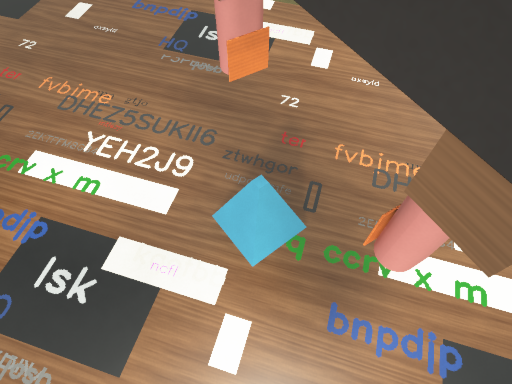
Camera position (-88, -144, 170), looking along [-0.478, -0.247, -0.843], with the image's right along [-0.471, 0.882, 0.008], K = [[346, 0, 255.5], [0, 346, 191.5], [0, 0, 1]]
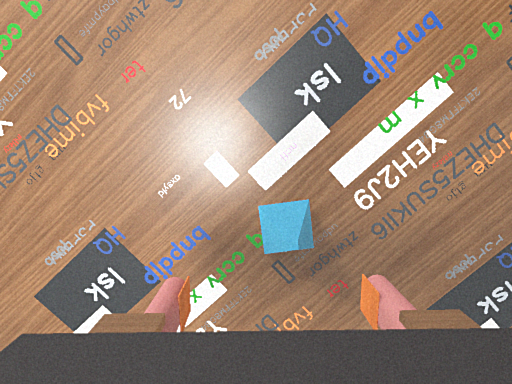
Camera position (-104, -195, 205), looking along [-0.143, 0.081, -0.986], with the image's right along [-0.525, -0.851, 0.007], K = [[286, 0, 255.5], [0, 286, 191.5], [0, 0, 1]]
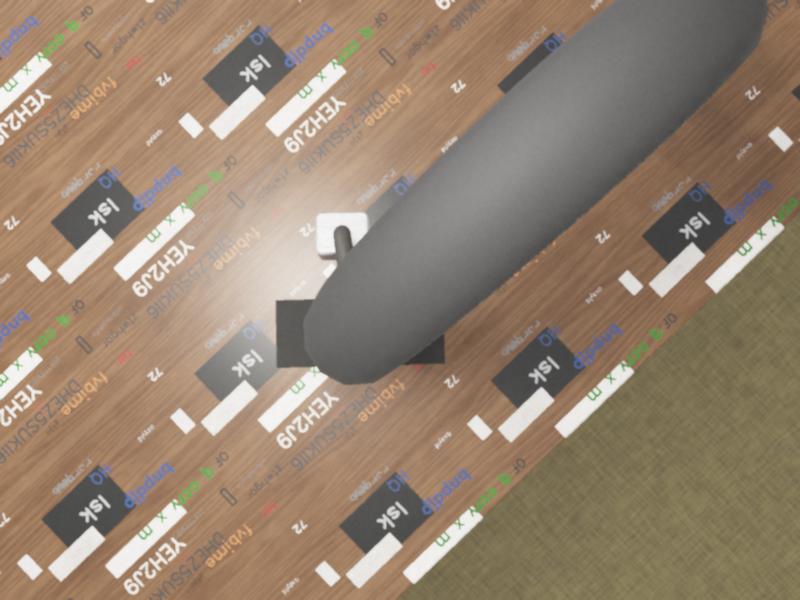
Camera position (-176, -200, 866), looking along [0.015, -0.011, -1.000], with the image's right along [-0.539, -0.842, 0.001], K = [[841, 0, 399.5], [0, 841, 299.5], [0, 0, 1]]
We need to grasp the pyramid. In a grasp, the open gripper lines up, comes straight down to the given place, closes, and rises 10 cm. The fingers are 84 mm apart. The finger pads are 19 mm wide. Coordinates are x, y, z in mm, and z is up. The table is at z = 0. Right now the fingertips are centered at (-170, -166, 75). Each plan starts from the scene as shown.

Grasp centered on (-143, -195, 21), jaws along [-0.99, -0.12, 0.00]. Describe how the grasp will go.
A finger catches its edge, and pushes it aside.

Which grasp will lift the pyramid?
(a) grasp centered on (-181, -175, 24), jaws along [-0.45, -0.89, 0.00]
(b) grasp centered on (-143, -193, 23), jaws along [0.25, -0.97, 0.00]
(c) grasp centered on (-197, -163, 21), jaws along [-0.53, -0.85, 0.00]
(a)

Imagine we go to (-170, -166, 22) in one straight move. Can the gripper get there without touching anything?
Yes.

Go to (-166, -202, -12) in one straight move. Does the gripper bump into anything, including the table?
Yes

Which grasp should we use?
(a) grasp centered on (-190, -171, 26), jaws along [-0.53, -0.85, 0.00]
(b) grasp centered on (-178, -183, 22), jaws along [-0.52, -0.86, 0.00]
(b)
